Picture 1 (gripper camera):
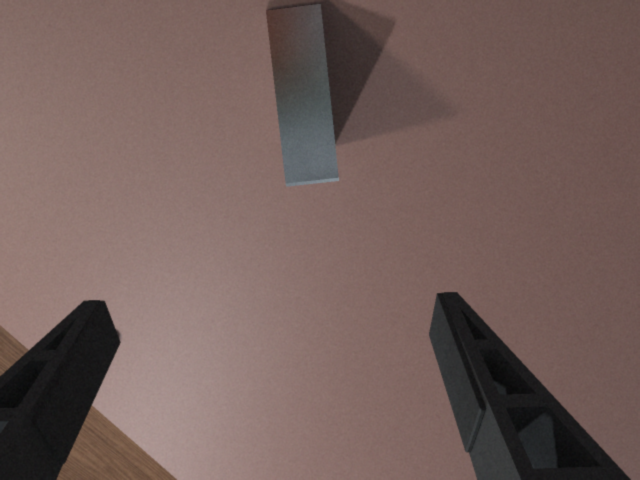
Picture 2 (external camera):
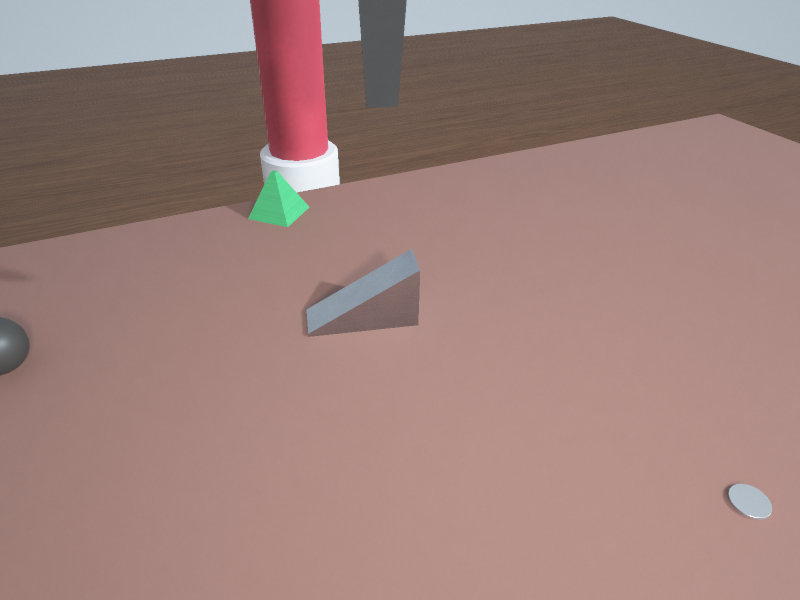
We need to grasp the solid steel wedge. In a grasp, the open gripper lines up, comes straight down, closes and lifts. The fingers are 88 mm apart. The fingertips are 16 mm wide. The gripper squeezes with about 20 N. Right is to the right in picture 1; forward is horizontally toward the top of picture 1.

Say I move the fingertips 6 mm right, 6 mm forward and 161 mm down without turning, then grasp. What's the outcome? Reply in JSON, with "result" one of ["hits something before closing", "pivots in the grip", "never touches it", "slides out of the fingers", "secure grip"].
{"result": "secure grip"}
